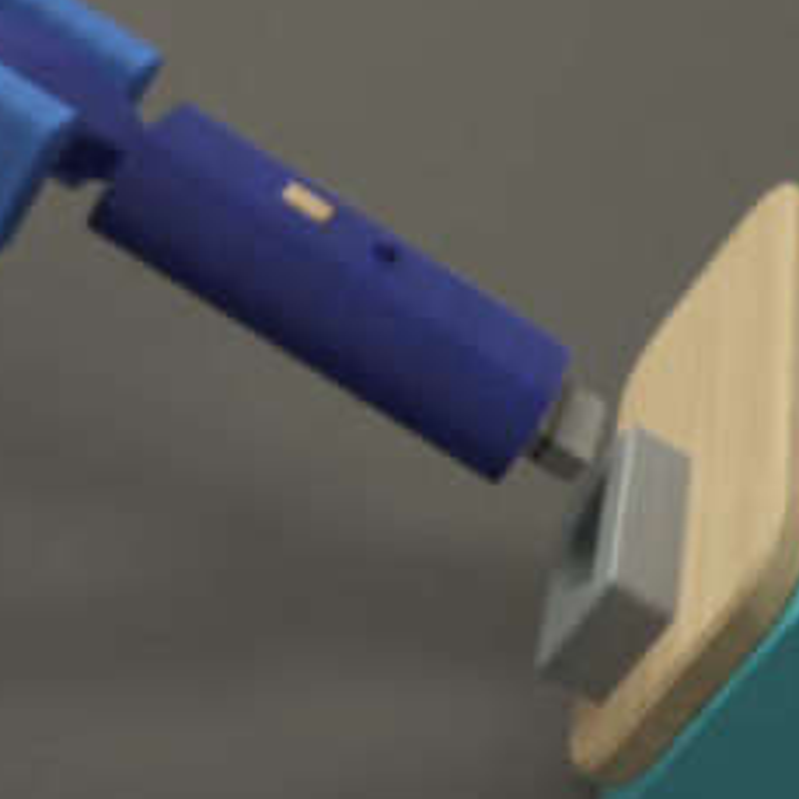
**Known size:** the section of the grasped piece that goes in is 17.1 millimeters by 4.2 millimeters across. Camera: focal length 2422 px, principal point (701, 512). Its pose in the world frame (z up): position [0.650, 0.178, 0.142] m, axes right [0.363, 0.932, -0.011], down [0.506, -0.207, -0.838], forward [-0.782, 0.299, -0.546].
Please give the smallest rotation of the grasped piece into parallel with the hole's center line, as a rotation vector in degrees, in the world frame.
[0, 4, 6]
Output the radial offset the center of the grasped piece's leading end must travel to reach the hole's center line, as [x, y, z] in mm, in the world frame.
[7.9, -5.4, -2.5]
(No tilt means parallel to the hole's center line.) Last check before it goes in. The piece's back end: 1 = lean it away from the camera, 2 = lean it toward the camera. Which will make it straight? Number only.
2
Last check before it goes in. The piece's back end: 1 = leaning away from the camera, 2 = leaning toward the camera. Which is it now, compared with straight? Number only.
1
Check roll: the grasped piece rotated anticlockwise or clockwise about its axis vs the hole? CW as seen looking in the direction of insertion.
anticlockwise
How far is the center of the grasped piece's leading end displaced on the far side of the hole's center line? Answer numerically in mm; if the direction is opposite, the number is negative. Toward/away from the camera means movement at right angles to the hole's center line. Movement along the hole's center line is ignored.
6.6
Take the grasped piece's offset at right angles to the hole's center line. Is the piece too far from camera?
Yes
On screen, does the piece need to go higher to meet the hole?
No
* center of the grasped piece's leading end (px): (587, 450)
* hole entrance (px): (584, 540)
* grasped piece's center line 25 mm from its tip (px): (362, 306)
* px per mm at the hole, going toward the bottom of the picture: 10.8
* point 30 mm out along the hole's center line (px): (303, 376)
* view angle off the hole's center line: 76°
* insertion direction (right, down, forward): [0.83, 0.49, 0.27]
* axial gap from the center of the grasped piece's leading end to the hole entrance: 2.7 mm
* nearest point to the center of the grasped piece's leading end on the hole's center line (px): (560, 526)
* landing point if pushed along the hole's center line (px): (610, 464)
